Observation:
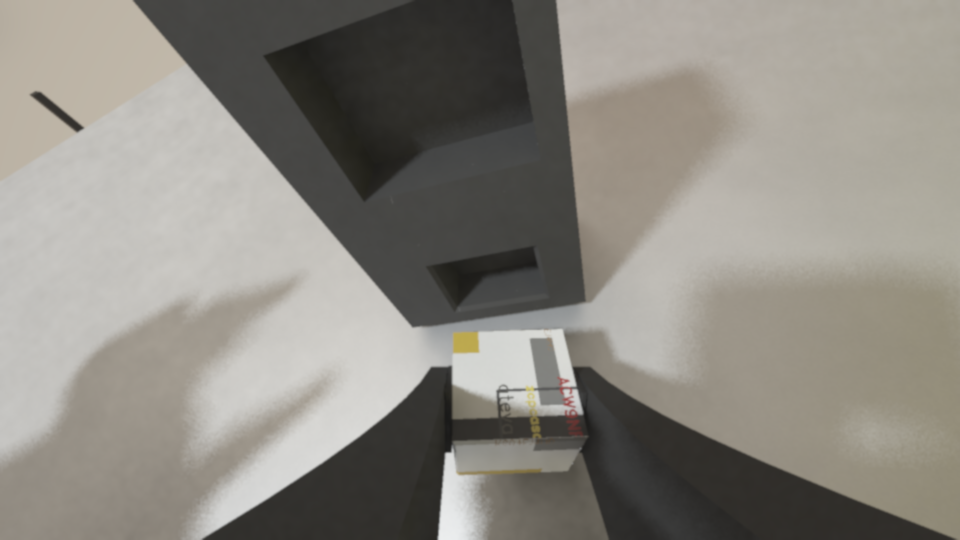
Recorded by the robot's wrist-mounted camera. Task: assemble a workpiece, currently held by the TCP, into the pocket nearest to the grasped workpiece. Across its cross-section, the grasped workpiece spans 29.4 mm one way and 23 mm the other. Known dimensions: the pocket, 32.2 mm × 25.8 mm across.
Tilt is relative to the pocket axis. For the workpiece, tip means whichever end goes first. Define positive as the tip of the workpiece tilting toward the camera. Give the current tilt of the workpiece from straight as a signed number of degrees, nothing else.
-6

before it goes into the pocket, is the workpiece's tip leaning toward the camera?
no

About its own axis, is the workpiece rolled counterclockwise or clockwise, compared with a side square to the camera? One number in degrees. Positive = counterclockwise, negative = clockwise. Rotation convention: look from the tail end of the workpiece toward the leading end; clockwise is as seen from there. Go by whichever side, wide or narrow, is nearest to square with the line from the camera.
-7

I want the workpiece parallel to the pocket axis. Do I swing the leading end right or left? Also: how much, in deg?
2° right

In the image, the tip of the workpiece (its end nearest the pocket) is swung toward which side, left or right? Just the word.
left

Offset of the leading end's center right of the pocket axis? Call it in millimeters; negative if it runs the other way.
3.4

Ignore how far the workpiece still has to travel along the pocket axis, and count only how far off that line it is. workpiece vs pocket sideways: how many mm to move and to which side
3.4 mm, left

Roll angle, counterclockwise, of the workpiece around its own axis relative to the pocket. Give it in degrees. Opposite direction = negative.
-16

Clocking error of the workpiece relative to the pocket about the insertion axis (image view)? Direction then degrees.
CW 16 deg

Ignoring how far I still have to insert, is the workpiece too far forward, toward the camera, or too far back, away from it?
It's too far back.

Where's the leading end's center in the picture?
(505, 351)

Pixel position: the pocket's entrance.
(491, 283)

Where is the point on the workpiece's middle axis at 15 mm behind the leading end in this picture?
(510, 401)

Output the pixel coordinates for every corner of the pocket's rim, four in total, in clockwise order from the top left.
(431, 268), (533, 248), (545, 296), (457, 310)

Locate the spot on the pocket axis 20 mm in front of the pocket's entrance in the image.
(493, 337)

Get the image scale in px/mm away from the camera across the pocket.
1.8

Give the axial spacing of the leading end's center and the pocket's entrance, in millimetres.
24.0

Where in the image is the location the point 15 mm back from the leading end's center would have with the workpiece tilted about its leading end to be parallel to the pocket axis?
(507, 403)

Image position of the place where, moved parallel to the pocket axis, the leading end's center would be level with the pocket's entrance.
(501, 285)
